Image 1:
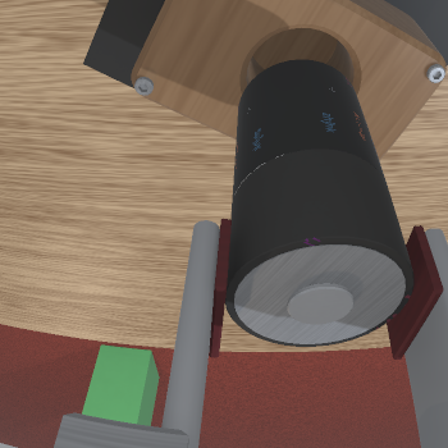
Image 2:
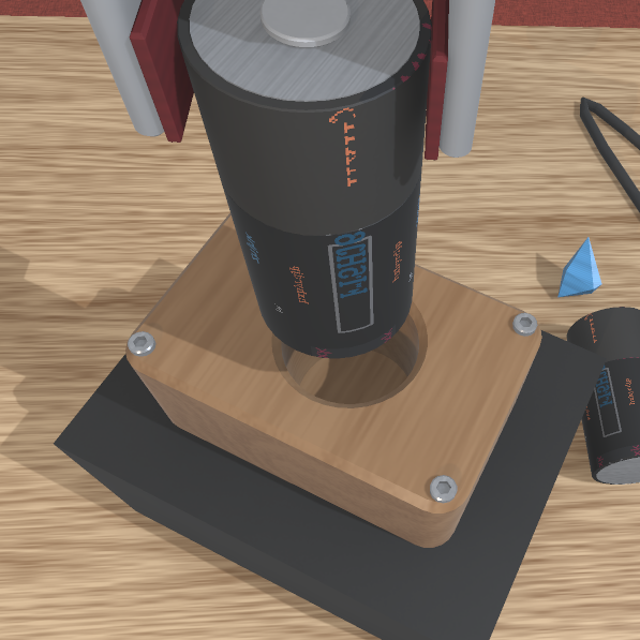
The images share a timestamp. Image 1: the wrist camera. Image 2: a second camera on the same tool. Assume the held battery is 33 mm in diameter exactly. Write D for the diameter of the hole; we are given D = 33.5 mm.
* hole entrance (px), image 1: (301, 81)
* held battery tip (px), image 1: (298, 113)
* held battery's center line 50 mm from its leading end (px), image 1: (316, 254)
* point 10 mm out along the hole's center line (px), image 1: (304, 98)
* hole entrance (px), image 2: (350, 338)
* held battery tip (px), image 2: (336, 292)
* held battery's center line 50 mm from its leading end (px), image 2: (314, 92)
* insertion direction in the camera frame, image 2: [-0.06, 0.42, 0.91]
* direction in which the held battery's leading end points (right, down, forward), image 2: [-0.06, 0.42, 0.91]
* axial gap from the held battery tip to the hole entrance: 19 mm
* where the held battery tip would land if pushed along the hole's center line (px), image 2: (340, 337)
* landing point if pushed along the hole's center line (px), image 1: (293, 81)
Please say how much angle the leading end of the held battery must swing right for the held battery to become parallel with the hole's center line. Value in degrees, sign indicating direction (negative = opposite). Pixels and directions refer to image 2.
0
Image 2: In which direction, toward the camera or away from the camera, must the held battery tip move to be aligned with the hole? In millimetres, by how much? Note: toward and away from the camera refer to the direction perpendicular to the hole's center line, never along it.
0 mm
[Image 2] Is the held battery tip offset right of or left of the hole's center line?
left
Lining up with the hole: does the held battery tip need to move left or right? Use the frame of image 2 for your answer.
right
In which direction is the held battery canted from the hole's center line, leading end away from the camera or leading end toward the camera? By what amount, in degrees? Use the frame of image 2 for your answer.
0 degrees
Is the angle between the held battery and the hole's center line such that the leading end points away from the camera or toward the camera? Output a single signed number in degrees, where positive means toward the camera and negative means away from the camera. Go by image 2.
0
